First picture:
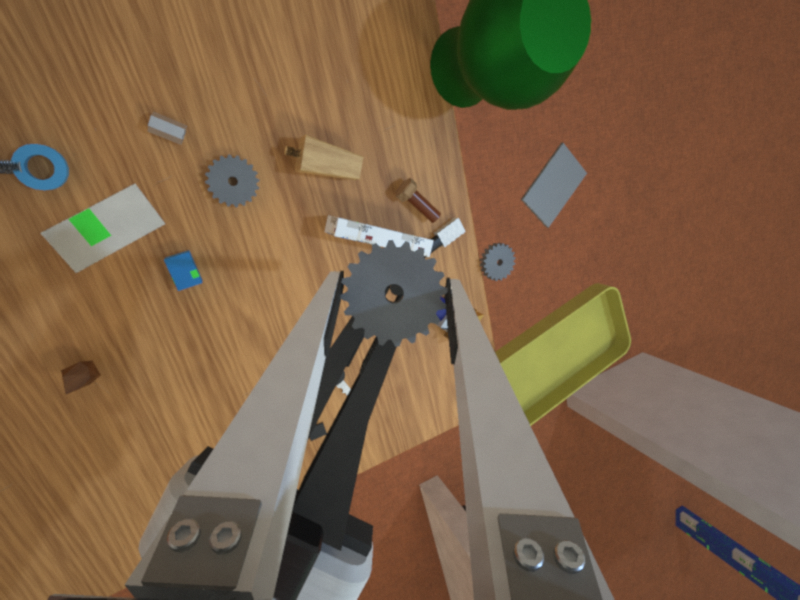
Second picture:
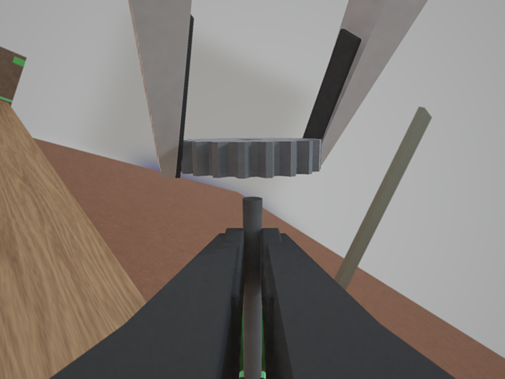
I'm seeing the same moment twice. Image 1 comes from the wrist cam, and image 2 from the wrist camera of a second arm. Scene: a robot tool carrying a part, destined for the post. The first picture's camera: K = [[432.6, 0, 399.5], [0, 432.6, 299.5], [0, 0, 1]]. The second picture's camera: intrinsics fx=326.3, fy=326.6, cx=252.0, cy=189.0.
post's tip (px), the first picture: (397, 288)
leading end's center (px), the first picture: (394, 292)
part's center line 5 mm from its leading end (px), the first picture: (394, 293)
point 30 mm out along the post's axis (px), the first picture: (397, 294)
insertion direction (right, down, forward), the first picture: [-0.01, -0.10, 1.00]
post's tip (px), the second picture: (252, 198)
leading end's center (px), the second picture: (249, 168)
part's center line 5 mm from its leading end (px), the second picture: (249, 151)
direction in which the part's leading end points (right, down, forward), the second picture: [0.01, 0.98, 0.18]
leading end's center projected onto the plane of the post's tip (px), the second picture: (249, 199)
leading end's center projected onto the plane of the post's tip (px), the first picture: (394, 290)
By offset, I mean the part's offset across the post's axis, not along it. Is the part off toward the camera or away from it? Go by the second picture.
toward
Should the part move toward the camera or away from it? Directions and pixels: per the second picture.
away
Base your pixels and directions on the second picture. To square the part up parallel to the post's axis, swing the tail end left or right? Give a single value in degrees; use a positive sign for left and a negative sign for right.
0
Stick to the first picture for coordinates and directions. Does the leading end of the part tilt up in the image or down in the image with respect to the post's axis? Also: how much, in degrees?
0°
